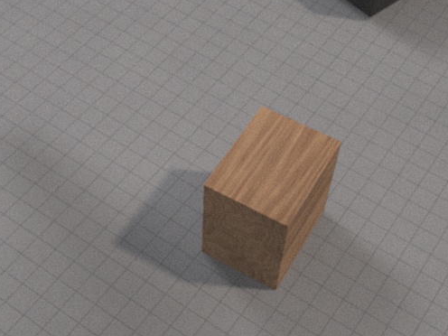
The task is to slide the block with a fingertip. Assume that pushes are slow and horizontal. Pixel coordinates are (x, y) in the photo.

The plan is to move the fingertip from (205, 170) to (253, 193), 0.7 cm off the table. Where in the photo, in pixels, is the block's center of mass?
(269, 199)

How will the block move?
It slides, and turns clockwise by about 20° (seen from above).
